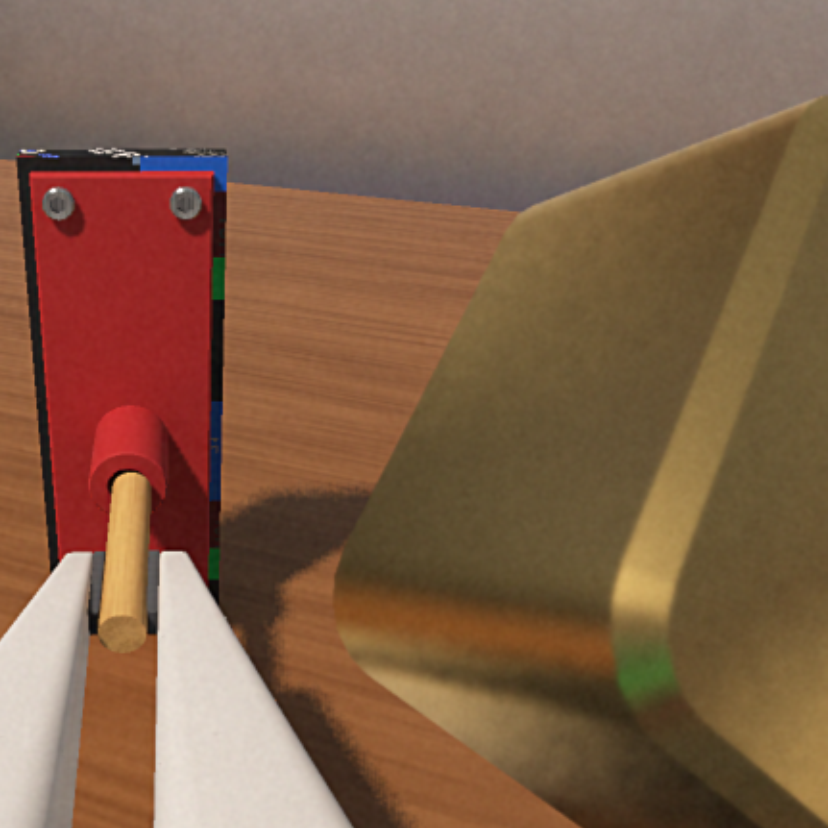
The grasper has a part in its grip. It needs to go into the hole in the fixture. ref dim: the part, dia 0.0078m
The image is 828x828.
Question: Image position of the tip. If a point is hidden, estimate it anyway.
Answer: (131, 489)
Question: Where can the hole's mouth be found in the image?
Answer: (127, 486)
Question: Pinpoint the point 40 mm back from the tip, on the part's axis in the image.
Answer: (123, 617)
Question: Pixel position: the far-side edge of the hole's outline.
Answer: (126, 503)
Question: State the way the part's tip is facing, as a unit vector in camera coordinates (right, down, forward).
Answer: [-0.02, -0.47, 0.88]
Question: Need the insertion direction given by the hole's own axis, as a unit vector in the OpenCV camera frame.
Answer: [-0.02, -0.47, 0.88]
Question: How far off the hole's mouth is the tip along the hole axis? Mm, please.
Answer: 1.4 mm
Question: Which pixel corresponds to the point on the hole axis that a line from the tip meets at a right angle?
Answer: (127, 490)
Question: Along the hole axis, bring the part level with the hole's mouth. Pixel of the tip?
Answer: (132, 485)
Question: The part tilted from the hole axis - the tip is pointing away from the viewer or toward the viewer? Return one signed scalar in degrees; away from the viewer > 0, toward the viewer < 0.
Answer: 0
